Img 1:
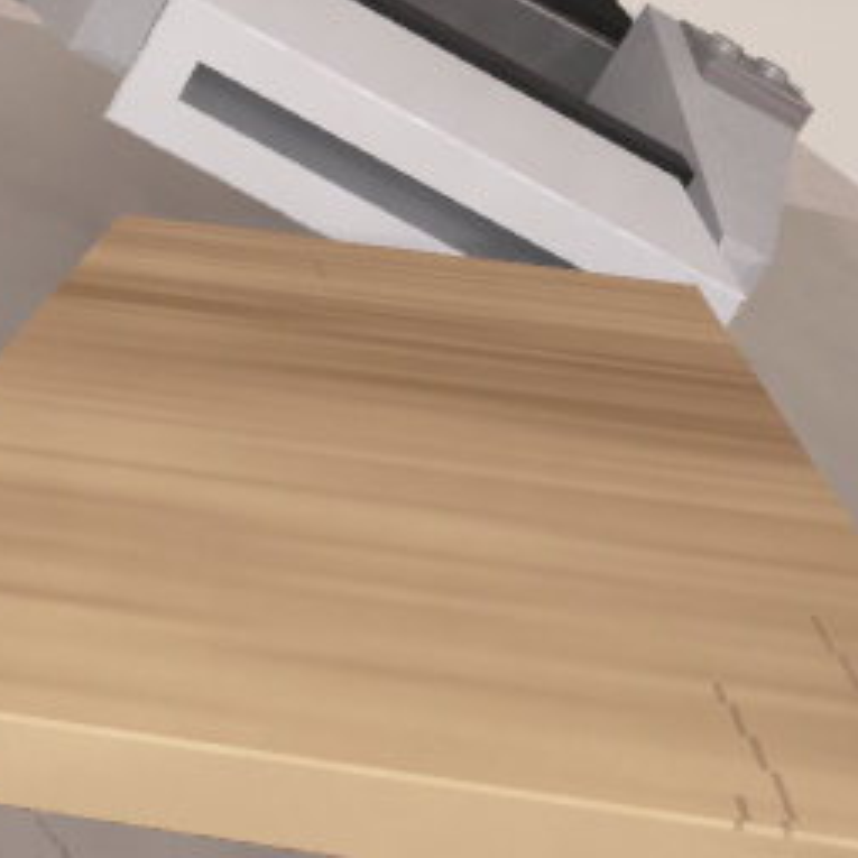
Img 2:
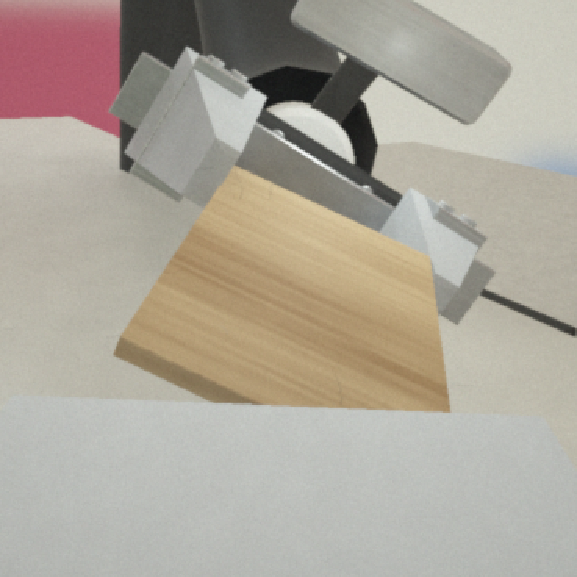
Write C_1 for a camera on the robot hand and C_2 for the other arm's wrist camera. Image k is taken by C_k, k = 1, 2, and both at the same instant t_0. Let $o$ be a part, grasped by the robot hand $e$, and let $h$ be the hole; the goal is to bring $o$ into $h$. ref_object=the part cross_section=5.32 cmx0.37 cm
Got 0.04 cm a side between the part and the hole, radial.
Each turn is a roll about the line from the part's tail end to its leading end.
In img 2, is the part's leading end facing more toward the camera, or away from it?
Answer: toward
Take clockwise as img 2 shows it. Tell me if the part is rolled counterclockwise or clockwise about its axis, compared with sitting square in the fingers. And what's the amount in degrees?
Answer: counterclockwise, 8°
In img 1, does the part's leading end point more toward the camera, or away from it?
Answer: away
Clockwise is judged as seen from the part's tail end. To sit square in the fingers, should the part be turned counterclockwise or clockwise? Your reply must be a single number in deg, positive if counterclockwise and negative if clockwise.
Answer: 8
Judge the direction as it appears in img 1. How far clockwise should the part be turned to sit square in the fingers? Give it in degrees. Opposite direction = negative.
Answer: -8
